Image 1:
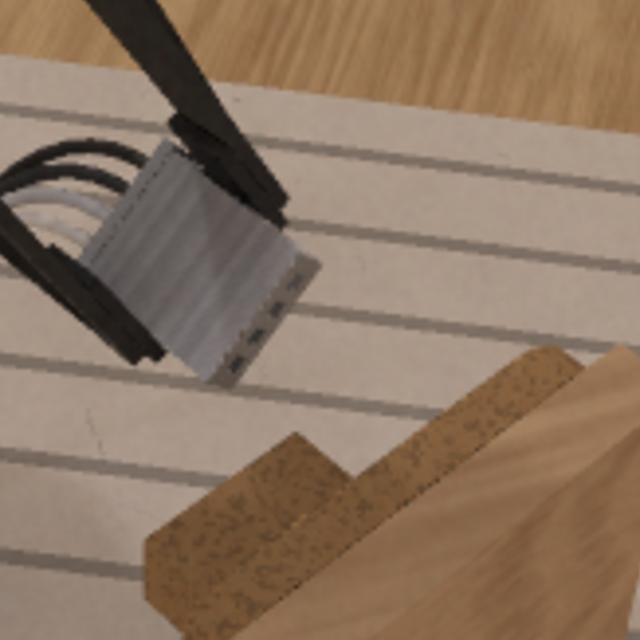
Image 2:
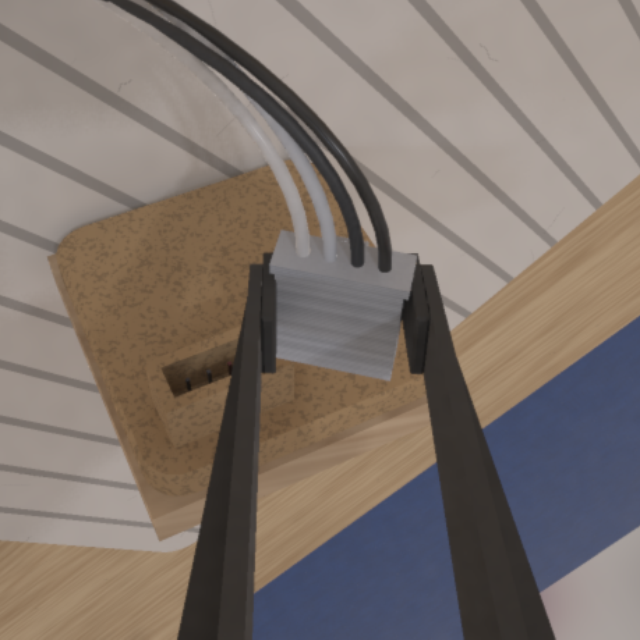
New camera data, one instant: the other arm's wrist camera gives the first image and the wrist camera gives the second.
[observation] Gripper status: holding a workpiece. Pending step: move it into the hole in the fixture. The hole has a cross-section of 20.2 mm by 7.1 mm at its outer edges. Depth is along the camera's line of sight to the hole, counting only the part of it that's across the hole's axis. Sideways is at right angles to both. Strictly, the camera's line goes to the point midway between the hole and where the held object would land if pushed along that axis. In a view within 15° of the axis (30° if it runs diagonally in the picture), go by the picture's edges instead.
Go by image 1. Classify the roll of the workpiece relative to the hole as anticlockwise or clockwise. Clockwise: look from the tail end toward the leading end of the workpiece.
Clockwise
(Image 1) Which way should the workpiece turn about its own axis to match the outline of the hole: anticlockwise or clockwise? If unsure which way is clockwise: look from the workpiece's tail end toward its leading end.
Anticlockwise
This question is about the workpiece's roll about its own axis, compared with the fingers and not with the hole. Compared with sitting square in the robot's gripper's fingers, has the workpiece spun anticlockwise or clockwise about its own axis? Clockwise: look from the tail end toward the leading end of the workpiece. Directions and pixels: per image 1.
Clockwise
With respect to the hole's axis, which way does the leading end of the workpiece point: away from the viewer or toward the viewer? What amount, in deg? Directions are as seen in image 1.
0°
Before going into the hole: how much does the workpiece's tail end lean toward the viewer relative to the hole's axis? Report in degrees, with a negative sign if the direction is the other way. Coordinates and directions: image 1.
0
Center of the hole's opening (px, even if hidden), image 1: (220, 514)
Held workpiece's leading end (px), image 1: (266, 323)
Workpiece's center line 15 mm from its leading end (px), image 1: (184, 257)
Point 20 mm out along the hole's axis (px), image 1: (112, 421)
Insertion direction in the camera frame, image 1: [0.71, 0.57, -0.41]
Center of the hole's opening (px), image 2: (218, 362)
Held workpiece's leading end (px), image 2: (336, 354)
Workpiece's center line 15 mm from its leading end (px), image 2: (340, 302)
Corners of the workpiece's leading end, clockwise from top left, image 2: (285, 327), (396, 350), (389, 381), (276, 358)
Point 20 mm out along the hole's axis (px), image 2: (211, 297)
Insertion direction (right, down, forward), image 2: [-0.01, 0.61, 0.79]
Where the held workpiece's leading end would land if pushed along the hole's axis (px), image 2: (334, 386)
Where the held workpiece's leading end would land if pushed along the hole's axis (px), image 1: (325, 370)
